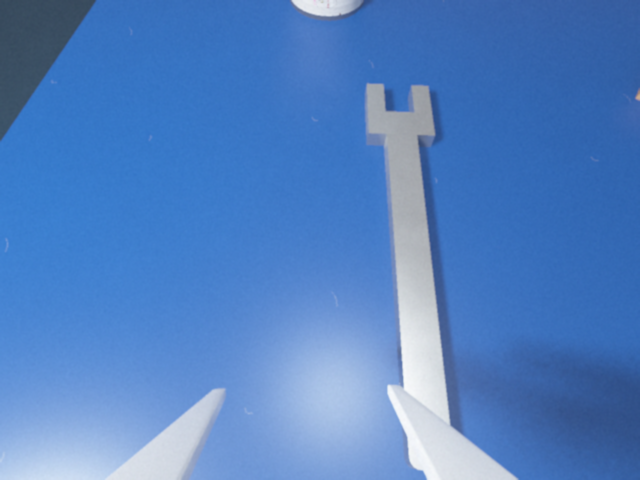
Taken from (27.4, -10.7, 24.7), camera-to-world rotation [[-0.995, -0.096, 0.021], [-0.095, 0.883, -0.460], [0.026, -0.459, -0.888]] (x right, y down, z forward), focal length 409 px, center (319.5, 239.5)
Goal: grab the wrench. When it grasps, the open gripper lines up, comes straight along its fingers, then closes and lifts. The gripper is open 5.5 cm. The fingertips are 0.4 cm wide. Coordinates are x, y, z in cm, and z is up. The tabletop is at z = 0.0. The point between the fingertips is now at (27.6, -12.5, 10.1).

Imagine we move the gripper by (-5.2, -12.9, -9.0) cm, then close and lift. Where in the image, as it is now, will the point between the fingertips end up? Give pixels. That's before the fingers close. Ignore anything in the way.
(405, 216)

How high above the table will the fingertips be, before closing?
1.0 cm

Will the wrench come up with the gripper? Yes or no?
Yes
